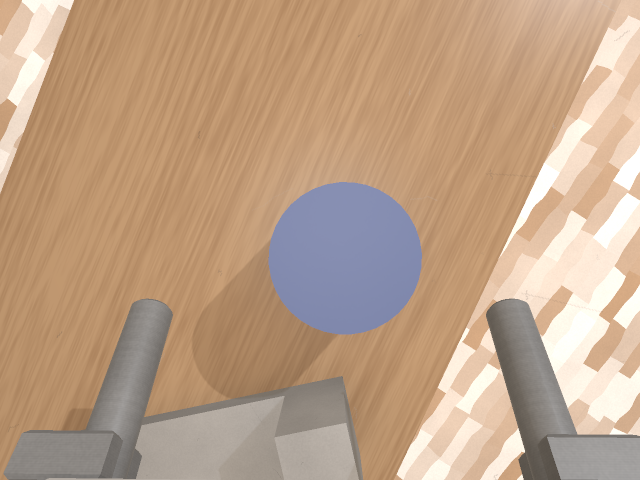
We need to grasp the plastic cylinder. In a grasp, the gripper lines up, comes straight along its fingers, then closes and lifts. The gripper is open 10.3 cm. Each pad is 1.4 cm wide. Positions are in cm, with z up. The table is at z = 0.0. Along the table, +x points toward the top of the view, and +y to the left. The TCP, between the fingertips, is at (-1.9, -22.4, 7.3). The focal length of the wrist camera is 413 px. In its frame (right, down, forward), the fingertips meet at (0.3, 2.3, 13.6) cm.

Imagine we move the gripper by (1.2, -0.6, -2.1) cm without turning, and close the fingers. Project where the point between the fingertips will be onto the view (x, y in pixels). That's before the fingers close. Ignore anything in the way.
(344, 264)

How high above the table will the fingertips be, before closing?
5.2 cm

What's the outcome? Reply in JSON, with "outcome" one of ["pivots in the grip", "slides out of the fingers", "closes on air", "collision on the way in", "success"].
{"outcome": "success"}
